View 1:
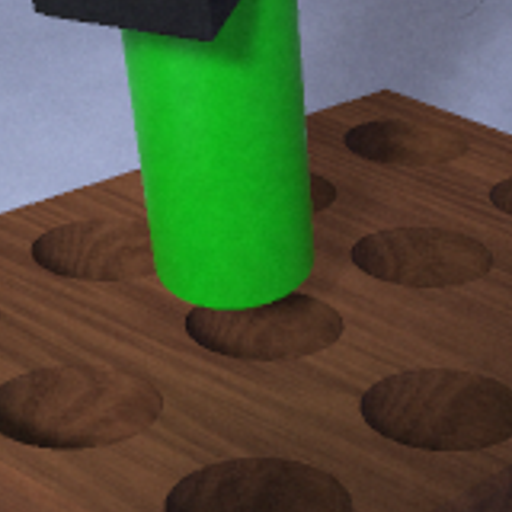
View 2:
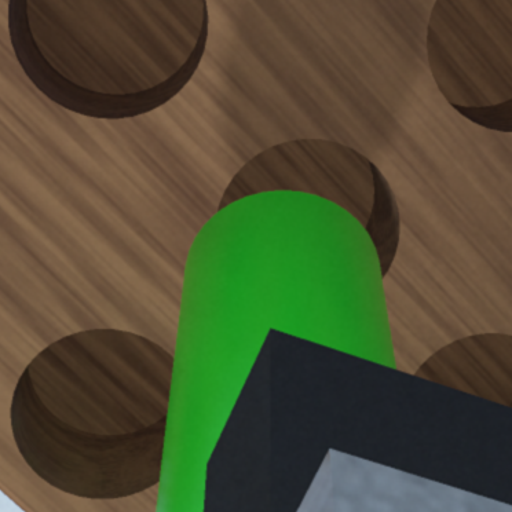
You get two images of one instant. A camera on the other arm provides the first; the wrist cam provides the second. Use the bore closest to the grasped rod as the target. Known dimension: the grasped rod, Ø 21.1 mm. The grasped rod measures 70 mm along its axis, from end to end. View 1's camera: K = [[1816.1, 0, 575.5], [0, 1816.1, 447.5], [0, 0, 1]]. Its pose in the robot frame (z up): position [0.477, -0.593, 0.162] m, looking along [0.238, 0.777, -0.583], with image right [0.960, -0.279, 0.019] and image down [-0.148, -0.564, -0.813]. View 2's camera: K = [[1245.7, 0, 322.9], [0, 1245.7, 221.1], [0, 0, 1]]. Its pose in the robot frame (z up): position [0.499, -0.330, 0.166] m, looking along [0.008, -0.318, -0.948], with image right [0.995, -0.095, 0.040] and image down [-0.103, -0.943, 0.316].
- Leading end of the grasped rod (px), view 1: (236, 269)
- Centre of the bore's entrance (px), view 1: (264, 323)
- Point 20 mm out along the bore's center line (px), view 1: (264, 189)
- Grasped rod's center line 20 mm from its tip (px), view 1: (223, 146)
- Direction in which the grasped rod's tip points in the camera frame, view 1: [-0.05, 0.71, 0.70]
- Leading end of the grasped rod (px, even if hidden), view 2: (282, 269)
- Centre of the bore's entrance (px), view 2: (308, 230)
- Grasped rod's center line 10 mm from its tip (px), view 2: (283, 317)
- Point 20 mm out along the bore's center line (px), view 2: (330, 280)
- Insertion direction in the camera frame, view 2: [-0.12, -0.24, 0.96]
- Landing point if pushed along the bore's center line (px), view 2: (275, 246)
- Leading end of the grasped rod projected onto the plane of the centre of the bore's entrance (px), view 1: (237, 330)
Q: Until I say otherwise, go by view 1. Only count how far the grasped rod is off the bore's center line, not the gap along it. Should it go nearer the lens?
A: No
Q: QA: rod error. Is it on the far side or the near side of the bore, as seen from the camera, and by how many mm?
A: Near side, 2.0 mm
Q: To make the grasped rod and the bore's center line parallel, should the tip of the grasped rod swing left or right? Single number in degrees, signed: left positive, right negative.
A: 4
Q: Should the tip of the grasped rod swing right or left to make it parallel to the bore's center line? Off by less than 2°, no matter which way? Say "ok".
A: Left
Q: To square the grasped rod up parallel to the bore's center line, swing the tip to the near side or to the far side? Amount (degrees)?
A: 13° to the near side
